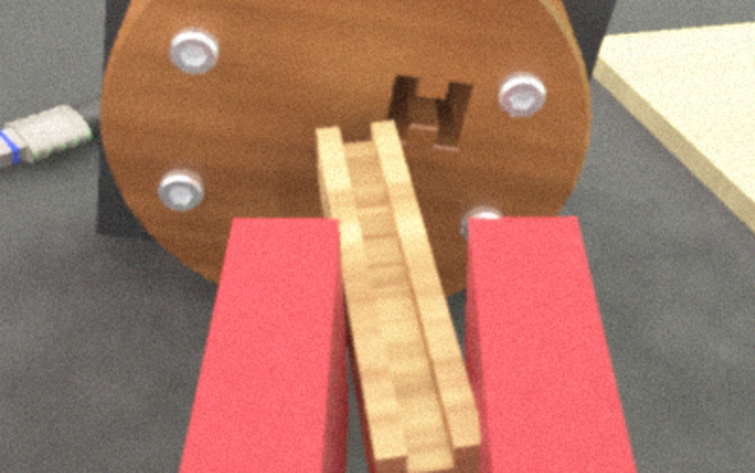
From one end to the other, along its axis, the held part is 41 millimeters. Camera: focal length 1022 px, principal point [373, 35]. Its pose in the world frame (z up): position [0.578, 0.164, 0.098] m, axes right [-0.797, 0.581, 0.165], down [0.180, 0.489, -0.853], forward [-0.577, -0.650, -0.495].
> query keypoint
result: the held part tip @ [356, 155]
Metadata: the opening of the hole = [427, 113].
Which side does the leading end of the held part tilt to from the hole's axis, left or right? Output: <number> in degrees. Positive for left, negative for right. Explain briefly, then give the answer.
Leading end at [356, 155]
30 mm back along its center line: [405, 374]
If it were straight, that would be at [356, 369]
The difference has a component of 48.9 px right
At about 11.74 px/mm, that's 48.9 / 11.74 = 4.2 mm
Its back end leans asin(4.2 / 30) = 8° that way, so its leading end points left
Answer: 8
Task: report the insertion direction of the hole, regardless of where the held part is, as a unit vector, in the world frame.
[-0.58, -0.82, 0.00]
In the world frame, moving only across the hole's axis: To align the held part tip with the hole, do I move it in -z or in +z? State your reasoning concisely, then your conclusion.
Move right ≈ 8.1 mm, along [-0.80, 0.56, 0.22]
Move away from the camera ≈ -2.6 mm, along [-0.18, 0.12, -0.98]
z: 8.1 × 0.22 + -2.6 × -0.98 = 4.3 mm
Answer: +z
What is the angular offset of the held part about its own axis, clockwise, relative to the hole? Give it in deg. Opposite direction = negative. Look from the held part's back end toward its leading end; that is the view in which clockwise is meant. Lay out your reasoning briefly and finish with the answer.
Across its leading end, its midline runs from [318, 159] to [393, 151]
Matched to the hole, that would run from [318, 154] to [392, 156]
So it's rolled about 11° counterclockwise
Answer: -11
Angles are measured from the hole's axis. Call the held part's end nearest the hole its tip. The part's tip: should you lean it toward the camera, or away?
away
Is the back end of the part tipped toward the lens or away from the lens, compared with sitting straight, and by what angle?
Away from the lens, 2°
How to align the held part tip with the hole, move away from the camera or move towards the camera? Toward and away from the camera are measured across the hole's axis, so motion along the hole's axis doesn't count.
towards
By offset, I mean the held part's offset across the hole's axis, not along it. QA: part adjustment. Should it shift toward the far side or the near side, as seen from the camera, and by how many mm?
Near side, 2.6 mm
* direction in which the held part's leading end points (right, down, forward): [-0.16, -0.53, 0.84]
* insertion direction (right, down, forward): [-0.01, -0.50, 0.86]
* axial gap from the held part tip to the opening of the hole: 3.6 mm
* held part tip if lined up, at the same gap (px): [429, 132]
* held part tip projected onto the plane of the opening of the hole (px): [355, 136]
